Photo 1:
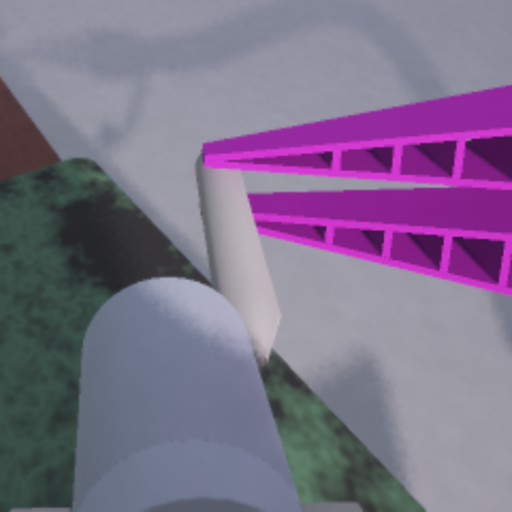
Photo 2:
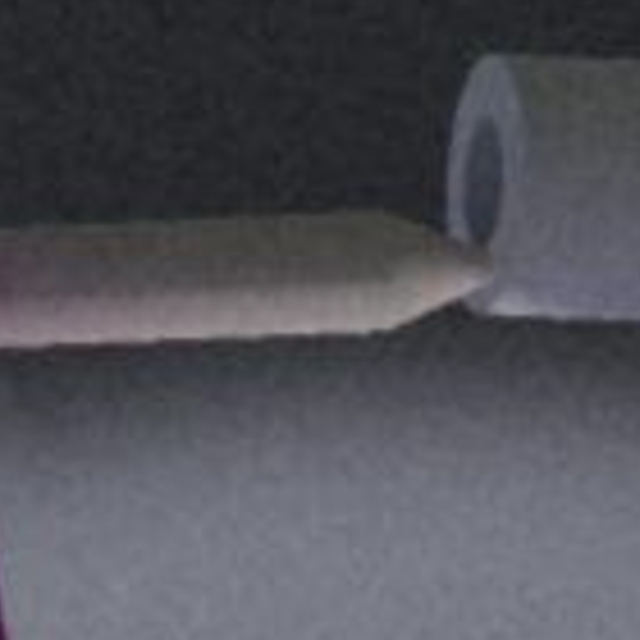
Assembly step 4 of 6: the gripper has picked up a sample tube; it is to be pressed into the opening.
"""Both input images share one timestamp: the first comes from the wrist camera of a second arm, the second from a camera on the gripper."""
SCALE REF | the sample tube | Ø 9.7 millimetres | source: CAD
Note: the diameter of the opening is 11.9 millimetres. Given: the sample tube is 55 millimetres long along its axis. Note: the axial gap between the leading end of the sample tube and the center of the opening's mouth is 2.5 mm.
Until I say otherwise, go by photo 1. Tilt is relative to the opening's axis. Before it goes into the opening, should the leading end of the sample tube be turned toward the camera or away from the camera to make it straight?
toward
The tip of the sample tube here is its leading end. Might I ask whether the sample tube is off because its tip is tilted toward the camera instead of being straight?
No
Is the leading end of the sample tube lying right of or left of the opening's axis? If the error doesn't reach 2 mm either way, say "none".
Right
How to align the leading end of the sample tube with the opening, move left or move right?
Left
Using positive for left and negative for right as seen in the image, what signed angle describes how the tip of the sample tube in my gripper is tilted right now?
4°
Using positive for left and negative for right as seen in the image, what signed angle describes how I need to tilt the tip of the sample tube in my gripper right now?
-4°
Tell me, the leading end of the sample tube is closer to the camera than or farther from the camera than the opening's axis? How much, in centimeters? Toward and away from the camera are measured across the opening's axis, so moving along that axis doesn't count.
Farther, 0.60 cm
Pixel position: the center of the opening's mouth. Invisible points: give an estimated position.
[166, 355]
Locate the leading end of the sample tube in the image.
[258, 361]
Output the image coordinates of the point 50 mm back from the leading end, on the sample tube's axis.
[218, 178]
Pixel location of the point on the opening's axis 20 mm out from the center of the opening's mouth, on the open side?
[155, 269]
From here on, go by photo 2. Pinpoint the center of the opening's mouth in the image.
[483, 183]
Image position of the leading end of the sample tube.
[490, 265]
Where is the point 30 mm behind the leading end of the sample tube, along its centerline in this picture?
[121, 281]
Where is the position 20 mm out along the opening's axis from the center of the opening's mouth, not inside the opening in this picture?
[255, 173]
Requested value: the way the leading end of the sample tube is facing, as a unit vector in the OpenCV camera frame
[1.00, -0.05, -0.04]
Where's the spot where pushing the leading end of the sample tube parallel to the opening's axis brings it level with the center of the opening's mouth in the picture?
[521, 267]
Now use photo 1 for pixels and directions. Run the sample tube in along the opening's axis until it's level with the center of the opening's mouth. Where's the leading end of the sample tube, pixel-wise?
[262, 374]
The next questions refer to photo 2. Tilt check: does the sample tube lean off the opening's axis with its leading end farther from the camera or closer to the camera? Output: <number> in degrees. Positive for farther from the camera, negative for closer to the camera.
-1
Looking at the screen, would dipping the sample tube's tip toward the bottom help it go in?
Yes
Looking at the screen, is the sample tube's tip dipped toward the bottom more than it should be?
No
